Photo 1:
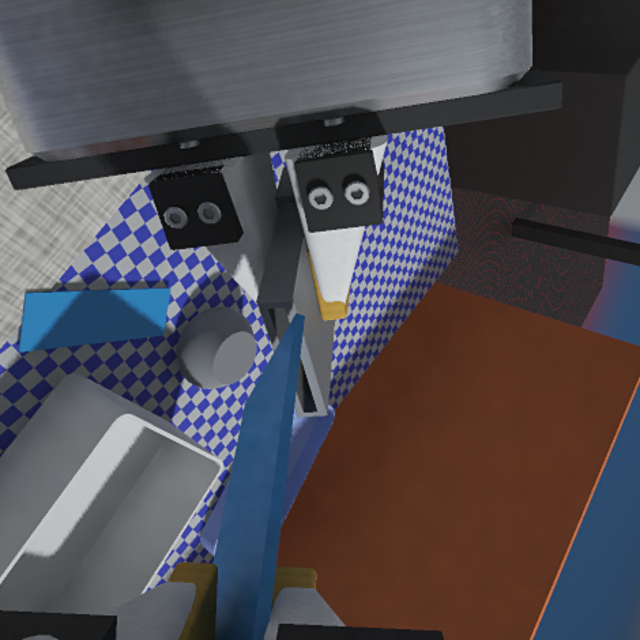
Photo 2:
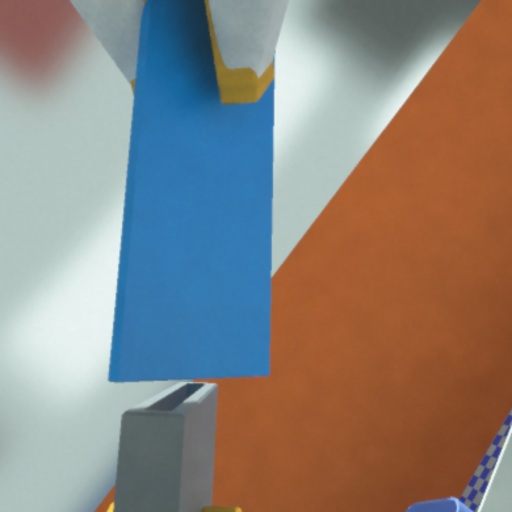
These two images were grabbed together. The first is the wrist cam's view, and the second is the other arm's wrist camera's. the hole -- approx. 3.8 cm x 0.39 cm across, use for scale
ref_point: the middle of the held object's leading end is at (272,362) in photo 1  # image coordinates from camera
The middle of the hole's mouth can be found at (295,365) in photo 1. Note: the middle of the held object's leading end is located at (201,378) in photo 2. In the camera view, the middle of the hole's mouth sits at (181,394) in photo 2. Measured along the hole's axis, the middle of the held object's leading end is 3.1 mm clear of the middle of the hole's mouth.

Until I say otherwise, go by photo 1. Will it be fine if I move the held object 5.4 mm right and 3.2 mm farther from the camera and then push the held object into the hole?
No. Turn the held object 33.6° counterclockwise, as seen from its tail end. Then make that move, and slide it straight in.
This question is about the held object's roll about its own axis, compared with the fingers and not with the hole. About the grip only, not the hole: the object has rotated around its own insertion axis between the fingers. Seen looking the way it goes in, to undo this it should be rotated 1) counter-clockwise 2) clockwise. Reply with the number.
1
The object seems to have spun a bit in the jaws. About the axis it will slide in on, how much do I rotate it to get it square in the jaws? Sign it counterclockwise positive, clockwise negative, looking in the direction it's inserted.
22.4°
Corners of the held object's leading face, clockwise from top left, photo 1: (296,312), (305,315), (252,405), (245,403)
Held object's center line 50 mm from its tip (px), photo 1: (232,605)
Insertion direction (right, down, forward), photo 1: [0.05, -0.63, 0.78]
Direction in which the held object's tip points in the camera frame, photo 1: [0.03, -0.65, 0.76]
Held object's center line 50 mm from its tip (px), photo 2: (215,96)
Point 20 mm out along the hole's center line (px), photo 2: (188,276)
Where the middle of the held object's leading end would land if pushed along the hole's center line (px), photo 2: (200,398)
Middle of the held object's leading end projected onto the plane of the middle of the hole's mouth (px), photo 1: (274,352)
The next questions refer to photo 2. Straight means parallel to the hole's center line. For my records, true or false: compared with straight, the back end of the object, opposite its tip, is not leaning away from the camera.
False
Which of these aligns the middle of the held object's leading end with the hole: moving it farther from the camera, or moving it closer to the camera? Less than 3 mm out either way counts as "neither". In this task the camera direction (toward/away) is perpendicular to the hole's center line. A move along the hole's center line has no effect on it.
Farther
